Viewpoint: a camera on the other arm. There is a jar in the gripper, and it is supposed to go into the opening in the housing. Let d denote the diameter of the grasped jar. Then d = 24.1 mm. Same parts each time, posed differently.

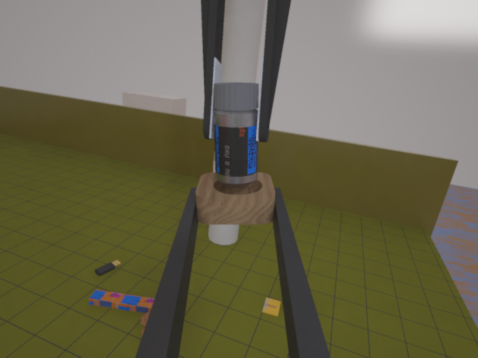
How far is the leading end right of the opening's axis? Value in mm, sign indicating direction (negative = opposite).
-1

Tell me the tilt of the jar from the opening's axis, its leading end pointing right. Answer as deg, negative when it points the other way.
0

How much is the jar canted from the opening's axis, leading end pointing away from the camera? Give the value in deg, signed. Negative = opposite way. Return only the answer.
0
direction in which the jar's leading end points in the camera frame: [0.00, 0.93, 0.36]

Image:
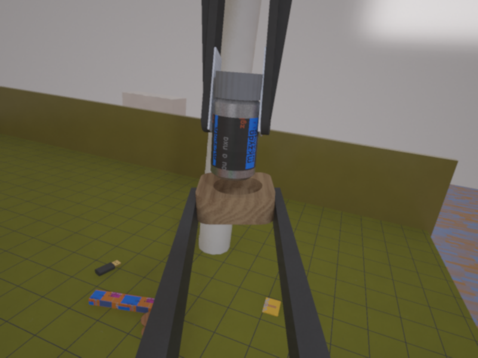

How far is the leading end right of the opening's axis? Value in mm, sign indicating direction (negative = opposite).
-3

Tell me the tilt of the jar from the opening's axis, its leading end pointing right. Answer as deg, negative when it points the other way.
-4

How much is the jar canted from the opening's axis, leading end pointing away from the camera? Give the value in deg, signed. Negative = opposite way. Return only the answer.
-1
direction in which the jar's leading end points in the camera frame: [-0.07, 0.94, 0.34]

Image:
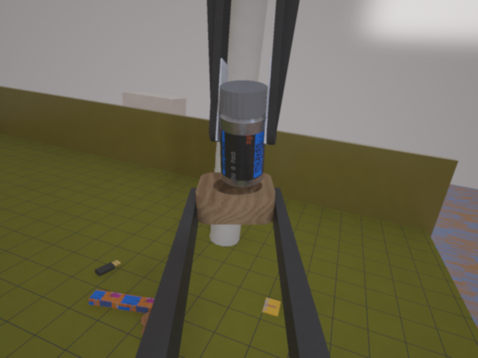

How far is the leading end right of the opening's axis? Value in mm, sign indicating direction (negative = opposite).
+2

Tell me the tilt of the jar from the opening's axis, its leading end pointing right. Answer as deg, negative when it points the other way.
-1

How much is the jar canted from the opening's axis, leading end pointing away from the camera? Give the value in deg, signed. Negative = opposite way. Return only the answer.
+12
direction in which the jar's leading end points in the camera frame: [-0.01, 0.84, 0.54]

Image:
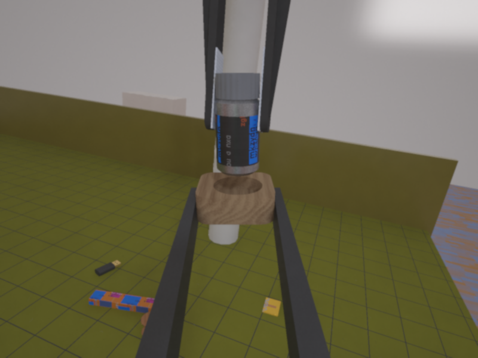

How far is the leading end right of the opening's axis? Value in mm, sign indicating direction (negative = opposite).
0

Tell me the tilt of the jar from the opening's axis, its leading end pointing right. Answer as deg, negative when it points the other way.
0

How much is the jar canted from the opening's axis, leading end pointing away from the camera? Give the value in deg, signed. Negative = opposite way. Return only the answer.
0
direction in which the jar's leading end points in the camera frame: [0.00, 0.93, 0.36]

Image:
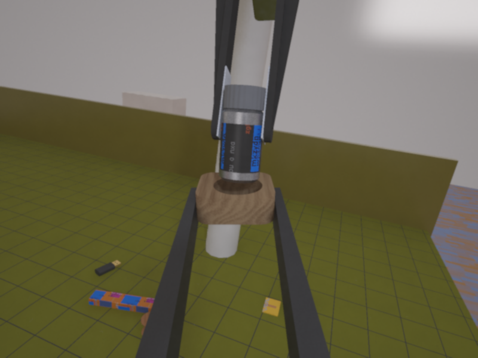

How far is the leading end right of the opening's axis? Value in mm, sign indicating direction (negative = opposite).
+1

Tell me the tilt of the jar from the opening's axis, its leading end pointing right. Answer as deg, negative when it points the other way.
-4

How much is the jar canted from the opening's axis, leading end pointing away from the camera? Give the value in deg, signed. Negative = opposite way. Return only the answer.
-10
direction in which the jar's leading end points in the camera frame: [-0.07, 0.98, 0.20]
